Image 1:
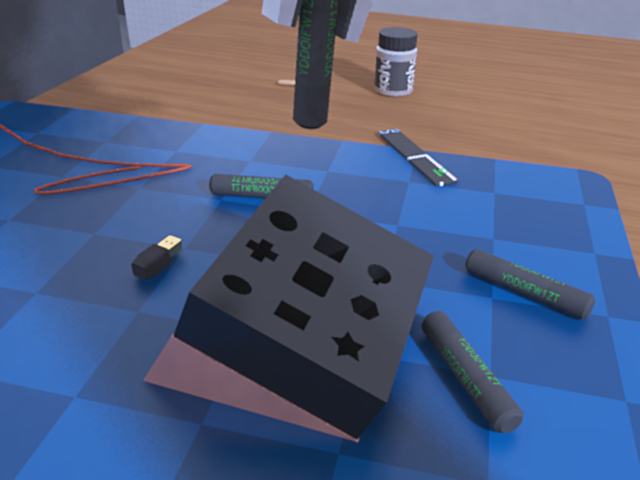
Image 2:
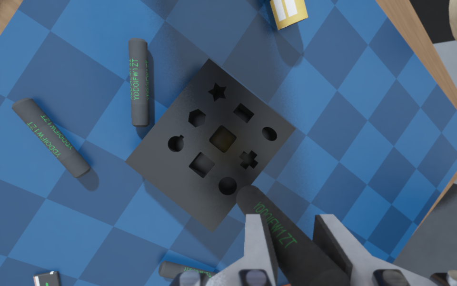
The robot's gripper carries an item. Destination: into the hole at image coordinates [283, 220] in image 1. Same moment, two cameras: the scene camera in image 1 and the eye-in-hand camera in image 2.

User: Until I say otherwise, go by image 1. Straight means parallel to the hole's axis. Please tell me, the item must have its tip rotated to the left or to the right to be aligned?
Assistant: To the left.
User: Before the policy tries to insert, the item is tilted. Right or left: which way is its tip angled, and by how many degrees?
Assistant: Right, 17.5 degrees
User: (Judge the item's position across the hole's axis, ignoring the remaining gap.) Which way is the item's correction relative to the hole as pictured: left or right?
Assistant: Right
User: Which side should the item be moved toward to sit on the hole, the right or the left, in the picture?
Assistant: right
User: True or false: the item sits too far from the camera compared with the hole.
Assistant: False
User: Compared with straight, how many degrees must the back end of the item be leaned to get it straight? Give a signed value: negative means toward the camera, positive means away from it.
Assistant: -2.5°
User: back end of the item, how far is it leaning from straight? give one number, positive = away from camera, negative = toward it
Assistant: +2.5°
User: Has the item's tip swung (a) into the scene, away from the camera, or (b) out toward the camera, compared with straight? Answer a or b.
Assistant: b
